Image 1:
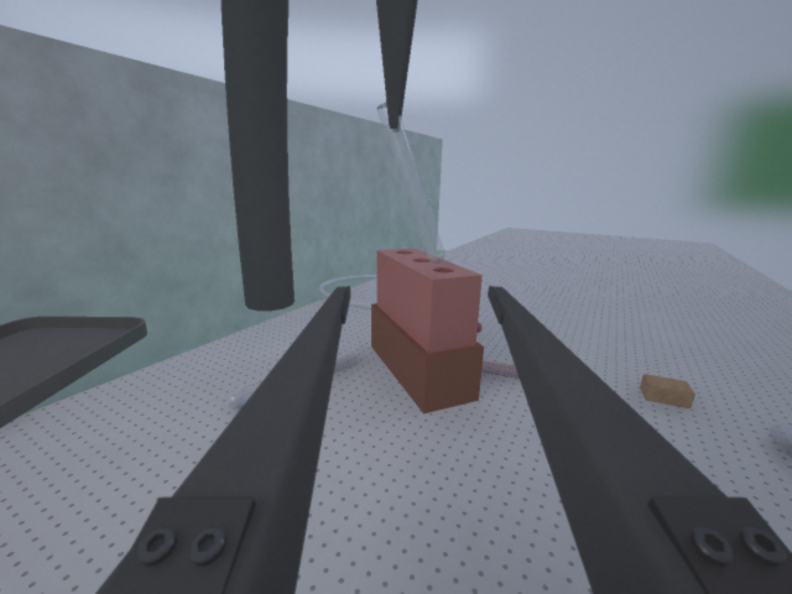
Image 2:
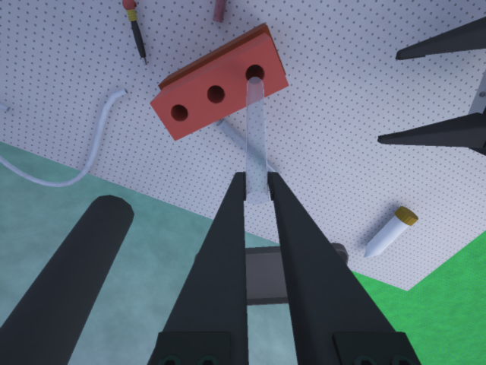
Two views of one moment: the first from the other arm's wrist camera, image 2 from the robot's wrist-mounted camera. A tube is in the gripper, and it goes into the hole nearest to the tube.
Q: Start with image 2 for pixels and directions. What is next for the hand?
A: Swing the tube's rear end 21° up in the image, pivoting on its tip. Shift the tube 3.7 mm up in the image. Then push it straight in.
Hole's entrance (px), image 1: [443, 270]
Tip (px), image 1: [438, 262]
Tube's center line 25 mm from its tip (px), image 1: [427, 228]
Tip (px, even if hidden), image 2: [255, 81]
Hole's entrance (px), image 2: [254, 74]
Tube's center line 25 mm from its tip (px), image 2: [255, 101]
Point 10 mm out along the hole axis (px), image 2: [255, 77]
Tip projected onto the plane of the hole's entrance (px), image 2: [254, 79]
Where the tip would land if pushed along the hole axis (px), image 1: [438, 269]
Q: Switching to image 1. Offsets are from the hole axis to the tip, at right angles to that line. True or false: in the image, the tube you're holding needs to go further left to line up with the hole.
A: False
